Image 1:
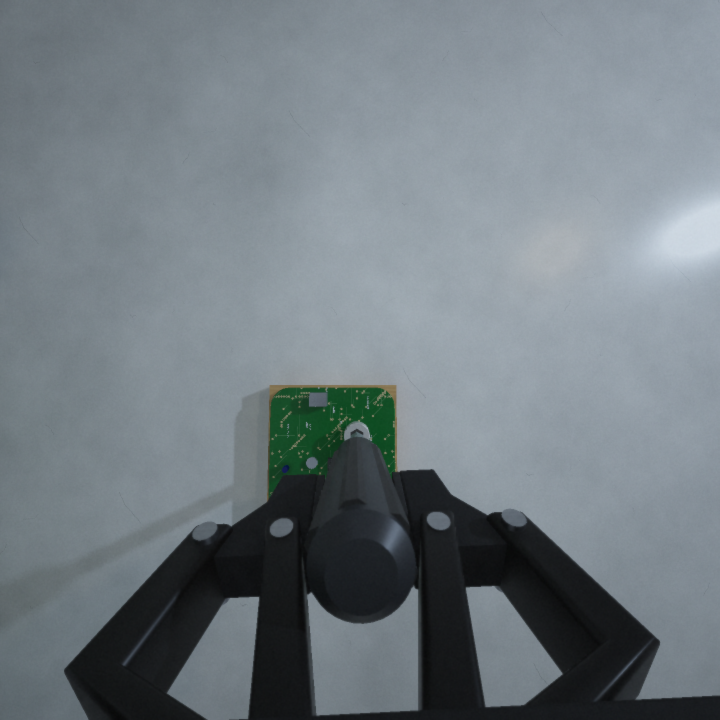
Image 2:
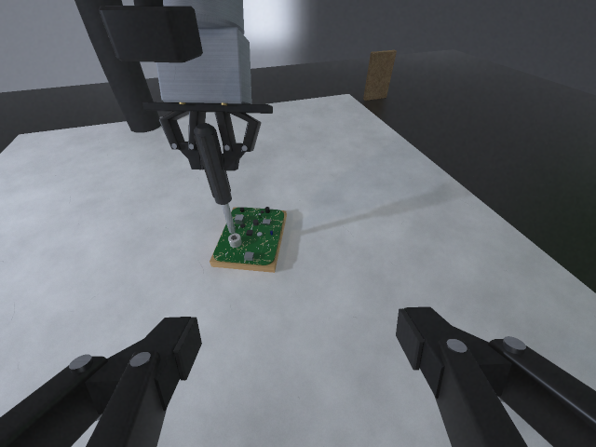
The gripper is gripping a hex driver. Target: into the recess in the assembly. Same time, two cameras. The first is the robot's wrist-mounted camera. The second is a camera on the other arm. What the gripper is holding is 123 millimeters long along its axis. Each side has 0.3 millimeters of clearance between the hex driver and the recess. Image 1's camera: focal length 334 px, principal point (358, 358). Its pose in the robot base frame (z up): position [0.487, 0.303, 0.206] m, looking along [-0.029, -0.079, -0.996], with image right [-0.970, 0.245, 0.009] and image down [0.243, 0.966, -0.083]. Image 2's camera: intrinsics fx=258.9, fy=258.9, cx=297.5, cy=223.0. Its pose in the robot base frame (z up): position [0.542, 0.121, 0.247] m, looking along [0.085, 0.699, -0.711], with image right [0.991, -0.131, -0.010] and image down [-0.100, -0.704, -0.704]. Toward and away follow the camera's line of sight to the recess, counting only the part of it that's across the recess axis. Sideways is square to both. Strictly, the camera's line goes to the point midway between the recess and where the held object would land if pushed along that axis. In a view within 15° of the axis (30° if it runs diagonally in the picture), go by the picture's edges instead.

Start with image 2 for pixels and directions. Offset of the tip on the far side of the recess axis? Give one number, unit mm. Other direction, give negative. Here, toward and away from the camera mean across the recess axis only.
-0.2
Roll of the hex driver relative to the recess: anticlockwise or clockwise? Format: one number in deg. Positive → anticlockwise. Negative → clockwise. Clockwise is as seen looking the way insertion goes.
2.1
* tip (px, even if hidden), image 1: (356, 439)
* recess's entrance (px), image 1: (356, 436)
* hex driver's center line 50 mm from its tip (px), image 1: (357, 461)
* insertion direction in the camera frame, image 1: [-0.01, 0.08, 1.00]
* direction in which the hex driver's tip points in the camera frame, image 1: [-0.01, 0.08, 1.00]
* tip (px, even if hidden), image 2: (232, 231)
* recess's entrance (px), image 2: (234, 237)
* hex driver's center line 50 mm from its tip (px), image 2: (223, 197)
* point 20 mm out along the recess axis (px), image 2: (230, 225)
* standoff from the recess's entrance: 10.5 mm
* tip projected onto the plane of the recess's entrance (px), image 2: (234, 237)
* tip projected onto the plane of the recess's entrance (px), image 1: (356, 436)
